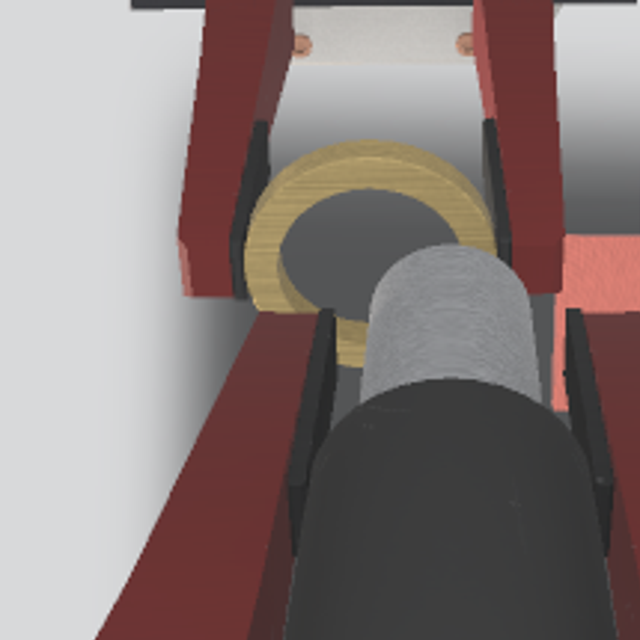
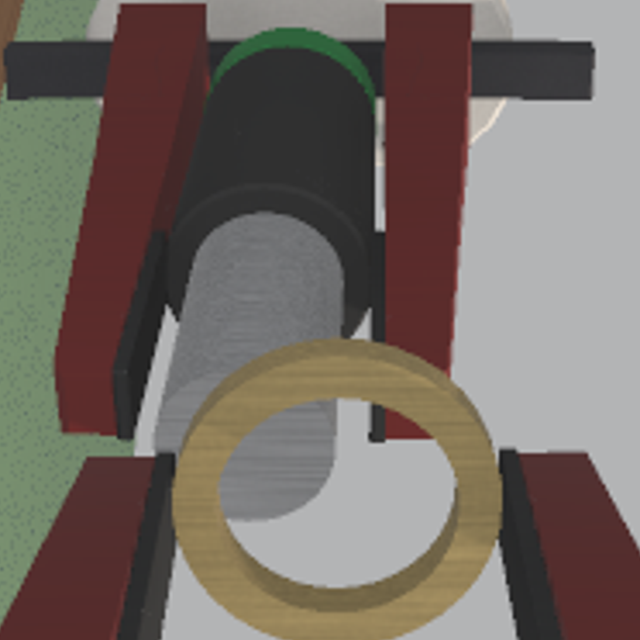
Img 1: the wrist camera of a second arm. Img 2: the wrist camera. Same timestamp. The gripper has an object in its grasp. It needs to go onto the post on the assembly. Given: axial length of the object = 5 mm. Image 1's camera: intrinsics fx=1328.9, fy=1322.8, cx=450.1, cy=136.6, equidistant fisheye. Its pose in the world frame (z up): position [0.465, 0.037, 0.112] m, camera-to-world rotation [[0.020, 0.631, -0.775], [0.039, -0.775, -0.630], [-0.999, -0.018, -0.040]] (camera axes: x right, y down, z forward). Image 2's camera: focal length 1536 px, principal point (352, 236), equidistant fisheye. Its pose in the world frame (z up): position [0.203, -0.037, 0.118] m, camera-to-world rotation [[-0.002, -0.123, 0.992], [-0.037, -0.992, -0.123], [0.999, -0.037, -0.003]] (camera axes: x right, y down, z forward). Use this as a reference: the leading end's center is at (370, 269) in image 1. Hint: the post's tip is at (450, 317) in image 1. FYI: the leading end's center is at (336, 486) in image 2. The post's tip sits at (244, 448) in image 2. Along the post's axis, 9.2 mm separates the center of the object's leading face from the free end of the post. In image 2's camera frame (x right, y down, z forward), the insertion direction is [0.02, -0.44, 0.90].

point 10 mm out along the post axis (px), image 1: (450, 280)
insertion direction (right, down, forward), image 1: [0.00, 0.34, -0.94]
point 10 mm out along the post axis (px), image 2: (236, 505)
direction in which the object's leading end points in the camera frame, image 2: [-0.02, -0.32, 0.95]
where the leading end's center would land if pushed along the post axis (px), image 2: (339, 434)
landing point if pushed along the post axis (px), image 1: (366, 303)

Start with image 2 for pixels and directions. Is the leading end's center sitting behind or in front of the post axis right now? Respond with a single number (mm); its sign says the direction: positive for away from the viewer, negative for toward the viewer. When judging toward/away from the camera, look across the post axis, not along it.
-2.9

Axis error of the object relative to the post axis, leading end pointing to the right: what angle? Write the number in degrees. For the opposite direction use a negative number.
-2

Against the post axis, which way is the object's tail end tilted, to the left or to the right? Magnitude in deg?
right, 2 degrees

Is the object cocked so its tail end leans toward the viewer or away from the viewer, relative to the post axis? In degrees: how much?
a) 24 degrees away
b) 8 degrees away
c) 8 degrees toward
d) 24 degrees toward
c

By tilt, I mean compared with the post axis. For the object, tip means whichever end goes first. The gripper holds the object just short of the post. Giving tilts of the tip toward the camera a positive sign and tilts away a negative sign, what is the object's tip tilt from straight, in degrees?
-8°
